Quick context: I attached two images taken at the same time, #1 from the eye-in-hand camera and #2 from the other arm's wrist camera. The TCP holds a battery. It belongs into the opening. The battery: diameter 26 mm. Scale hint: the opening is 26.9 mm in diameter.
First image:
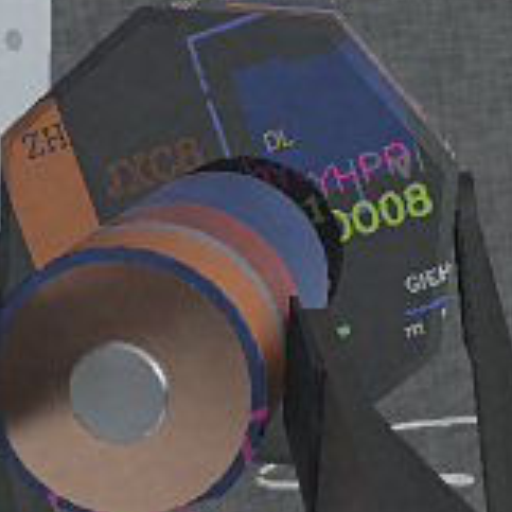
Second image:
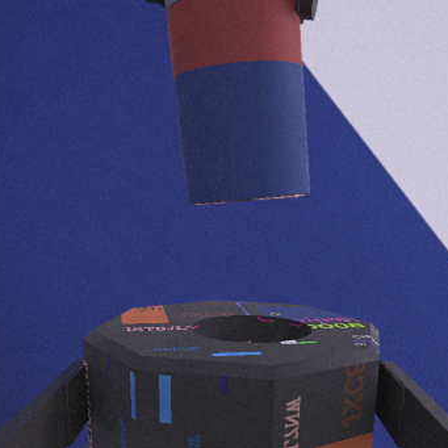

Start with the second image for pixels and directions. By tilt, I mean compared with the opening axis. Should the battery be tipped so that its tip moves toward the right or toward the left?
Its tip should move toward the left.
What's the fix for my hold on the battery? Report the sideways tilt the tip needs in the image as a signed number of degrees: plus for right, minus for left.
-6°
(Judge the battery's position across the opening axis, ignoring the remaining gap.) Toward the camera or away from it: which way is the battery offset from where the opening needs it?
Away
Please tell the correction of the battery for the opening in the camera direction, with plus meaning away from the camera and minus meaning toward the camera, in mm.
-2.6 mm
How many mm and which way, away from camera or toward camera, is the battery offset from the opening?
2.6 mm away from the camera.
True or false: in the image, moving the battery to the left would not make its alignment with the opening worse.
False
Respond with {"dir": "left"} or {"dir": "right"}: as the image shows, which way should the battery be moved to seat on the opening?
{"dir": "right"}
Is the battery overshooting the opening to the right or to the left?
left
